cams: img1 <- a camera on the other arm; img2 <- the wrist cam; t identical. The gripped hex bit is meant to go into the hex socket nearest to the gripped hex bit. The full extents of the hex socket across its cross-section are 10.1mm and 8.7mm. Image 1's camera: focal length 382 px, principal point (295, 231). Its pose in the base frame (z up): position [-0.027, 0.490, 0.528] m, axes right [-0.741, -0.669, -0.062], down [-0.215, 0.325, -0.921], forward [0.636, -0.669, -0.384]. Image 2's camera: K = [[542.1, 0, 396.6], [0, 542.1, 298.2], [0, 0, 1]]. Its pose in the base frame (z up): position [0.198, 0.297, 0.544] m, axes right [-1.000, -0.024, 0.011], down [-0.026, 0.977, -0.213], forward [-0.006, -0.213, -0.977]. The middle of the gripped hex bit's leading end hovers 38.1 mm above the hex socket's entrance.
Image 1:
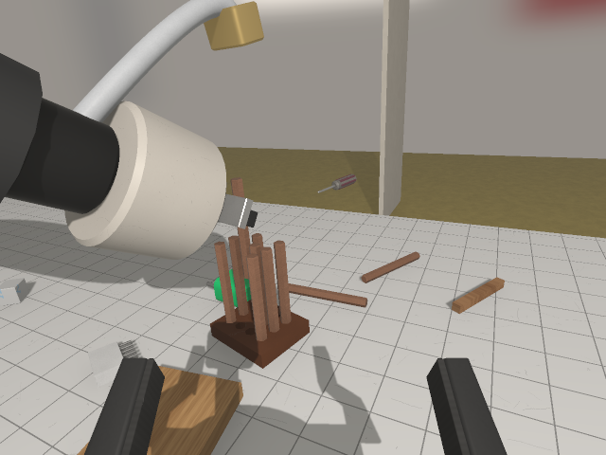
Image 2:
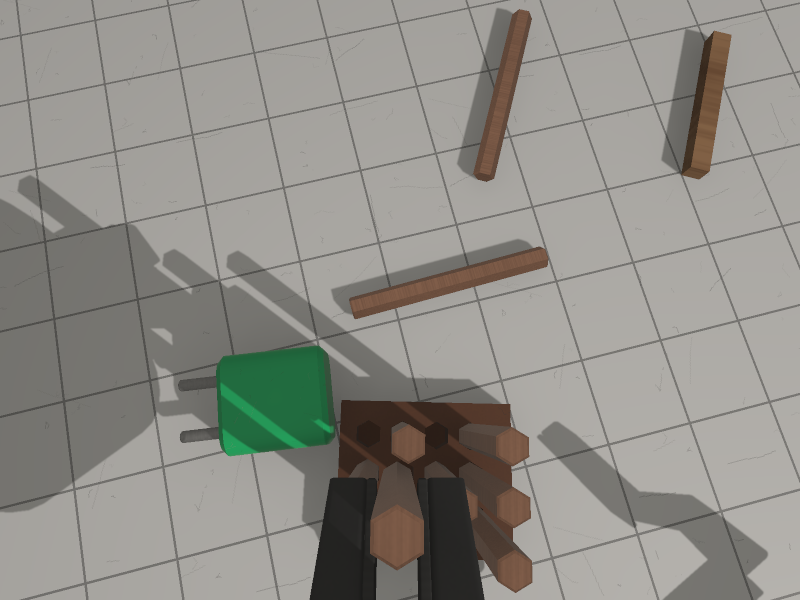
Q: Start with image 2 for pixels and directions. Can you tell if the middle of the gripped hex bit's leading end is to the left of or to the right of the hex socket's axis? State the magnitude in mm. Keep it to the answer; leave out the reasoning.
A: 2.1 mm left
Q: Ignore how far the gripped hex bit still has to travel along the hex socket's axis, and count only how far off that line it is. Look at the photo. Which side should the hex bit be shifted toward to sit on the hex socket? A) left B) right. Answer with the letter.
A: B
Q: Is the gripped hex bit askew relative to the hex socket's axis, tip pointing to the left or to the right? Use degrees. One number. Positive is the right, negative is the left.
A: 1
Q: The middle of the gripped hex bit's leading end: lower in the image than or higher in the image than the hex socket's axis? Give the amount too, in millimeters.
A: 2.8 mm higher
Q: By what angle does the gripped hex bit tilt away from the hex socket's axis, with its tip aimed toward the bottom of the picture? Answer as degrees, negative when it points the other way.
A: 0
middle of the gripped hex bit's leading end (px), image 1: (249, 276)
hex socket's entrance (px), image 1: (253, 317)
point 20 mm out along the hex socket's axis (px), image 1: (250, 297)
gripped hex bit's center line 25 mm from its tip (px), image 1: (245, 249)
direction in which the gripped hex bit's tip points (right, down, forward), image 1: [0.07, 0.92, 0.38]
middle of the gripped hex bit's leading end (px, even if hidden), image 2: (397, 477)
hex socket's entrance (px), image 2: (401, 474)
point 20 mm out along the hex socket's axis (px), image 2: (402, 480)
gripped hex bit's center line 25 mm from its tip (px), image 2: (397, 488)
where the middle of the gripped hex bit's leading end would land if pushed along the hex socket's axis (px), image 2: (395, 466)
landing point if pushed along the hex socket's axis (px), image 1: (253, 315)
